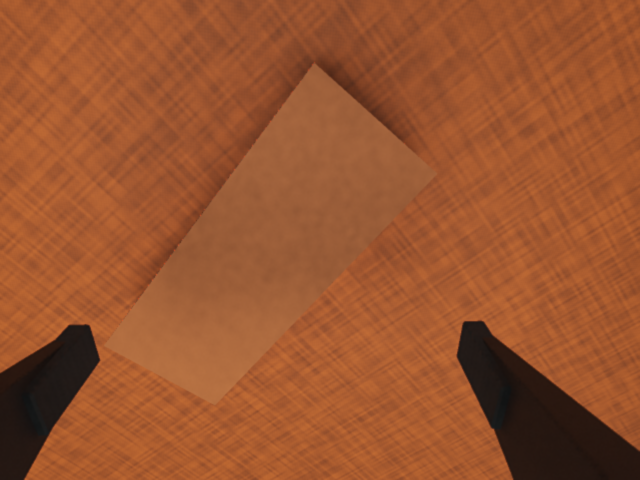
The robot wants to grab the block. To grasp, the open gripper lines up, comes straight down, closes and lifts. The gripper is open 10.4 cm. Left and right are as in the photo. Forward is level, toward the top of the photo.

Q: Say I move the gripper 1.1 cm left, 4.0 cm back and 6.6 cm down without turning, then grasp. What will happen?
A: A finger hits the block on the way in.
